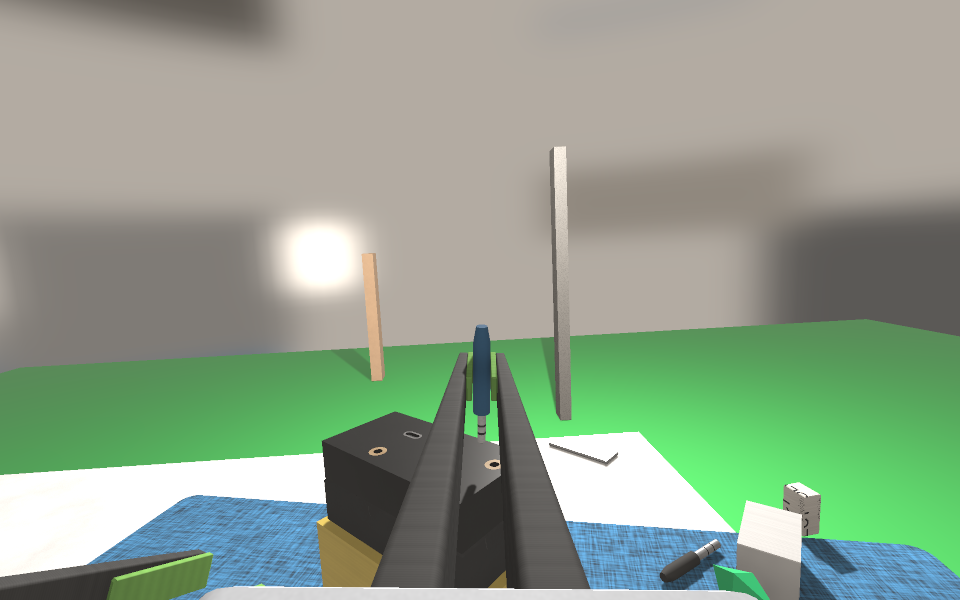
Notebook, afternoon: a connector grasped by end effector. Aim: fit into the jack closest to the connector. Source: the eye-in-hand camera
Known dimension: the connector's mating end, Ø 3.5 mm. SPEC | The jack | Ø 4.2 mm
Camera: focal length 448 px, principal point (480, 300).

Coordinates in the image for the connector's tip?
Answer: (481, 441)
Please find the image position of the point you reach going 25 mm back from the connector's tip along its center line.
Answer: (481, 387)
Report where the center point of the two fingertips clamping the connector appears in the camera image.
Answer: (481, 362)
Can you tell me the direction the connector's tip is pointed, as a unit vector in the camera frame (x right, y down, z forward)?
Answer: [0.00, 0.97, 0.26]
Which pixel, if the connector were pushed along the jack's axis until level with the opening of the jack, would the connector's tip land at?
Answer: (482, 464)
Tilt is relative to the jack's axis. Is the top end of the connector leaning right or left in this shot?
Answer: Right.
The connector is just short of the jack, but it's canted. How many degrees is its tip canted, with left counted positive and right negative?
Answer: +3°
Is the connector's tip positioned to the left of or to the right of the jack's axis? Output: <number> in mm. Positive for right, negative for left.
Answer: -5.0
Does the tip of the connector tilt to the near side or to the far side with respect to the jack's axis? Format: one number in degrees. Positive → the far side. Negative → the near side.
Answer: 7
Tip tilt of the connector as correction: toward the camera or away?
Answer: As correction, the tip should be tilted 7° toward the camera.
